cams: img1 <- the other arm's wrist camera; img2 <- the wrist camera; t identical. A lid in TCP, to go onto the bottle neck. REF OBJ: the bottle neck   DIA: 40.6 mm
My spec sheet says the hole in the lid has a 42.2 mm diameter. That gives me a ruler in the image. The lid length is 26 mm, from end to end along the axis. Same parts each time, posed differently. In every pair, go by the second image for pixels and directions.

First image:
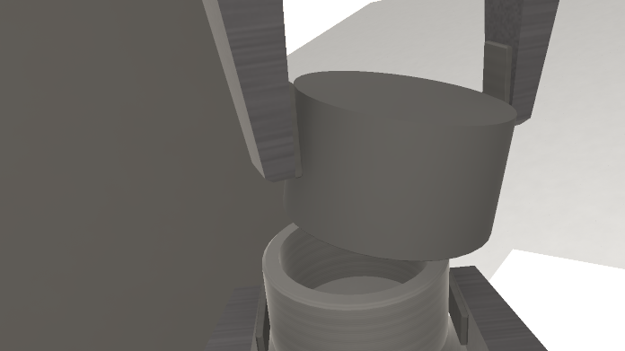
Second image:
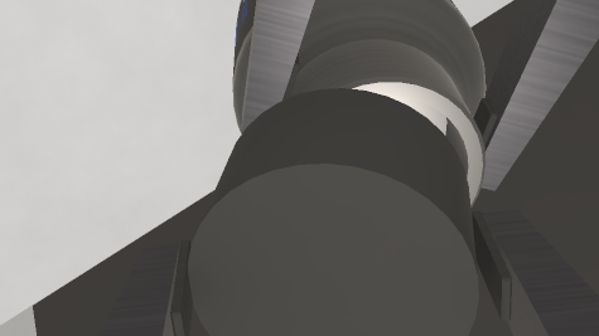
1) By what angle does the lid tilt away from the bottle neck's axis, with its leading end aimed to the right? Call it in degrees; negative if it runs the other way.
11

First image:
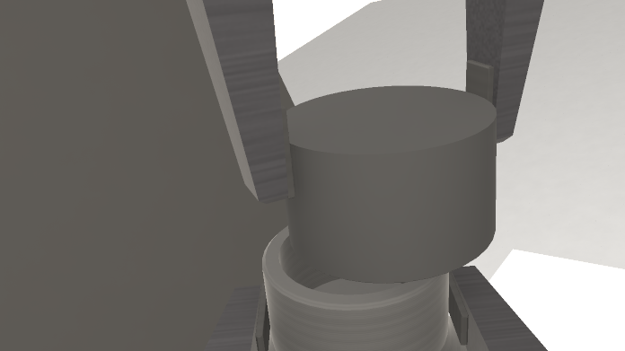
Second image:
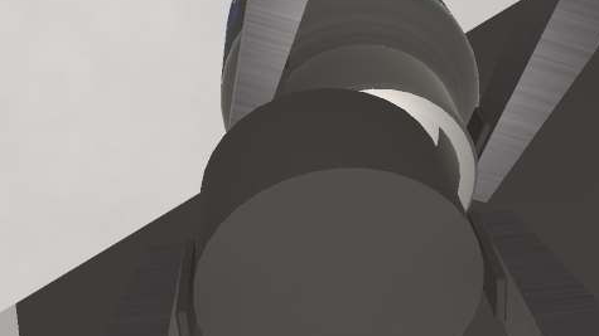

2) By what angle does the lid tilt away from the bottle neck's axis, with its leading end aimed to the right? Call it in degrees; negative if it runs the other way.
-1

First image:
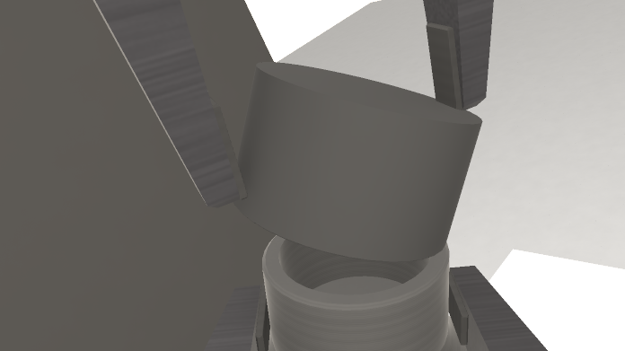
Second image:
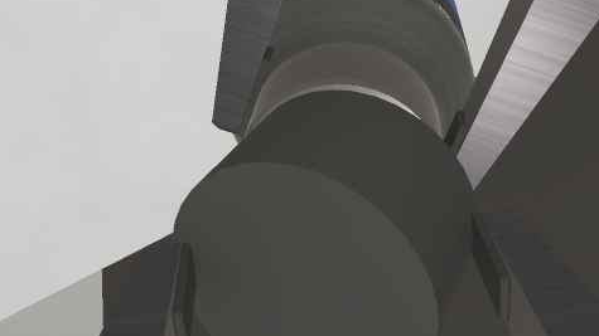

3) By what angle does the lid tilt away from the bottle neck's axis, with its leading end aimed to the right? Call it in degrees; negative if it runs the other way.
19

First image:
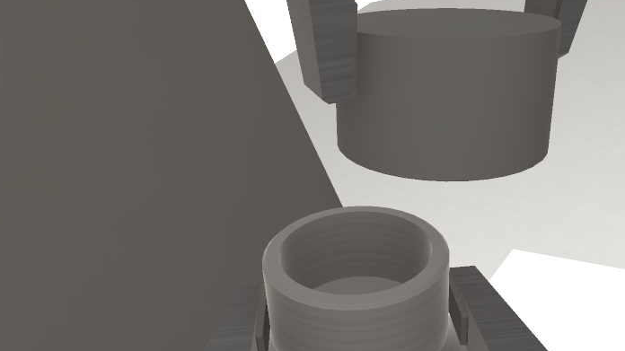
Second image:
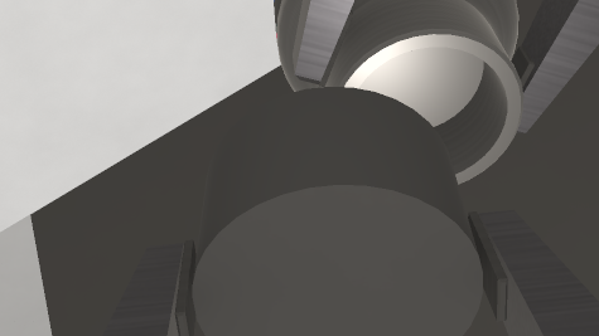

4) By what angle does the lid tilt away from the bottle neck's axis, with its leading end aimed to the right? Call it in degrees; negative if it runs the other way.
3
